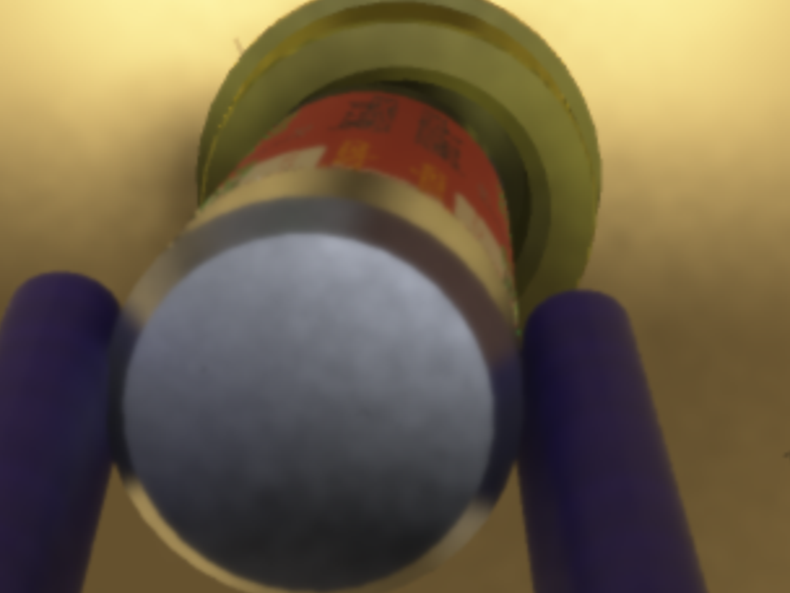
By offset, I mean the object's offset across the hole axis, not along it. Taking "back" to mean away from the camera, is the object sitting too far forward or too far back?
too far forward
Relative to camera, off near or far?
Near
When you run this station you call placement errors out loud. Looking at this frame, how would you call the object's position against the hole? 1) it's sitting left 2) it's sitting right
1
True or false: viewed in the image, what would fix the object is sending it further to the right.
True
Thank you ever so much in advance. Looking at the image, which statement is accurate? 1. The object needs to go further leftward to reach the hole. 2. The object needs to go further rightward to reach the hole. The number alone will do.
2
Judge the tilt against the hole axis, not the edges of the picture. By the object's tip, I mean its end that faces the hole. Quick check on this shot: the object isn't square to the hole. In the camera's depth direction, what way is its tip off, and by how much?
Away from the camera, 6°
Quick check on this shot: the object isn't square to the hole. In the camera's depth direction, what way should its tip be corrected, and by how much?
Toward the camera, 6°
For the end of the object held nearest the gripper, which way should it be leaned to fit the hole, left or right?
right
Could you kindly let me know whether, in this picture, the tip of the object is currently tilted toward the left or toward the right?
The tip is tilted toward the right.
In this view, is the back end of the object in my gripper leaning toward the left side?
Yes
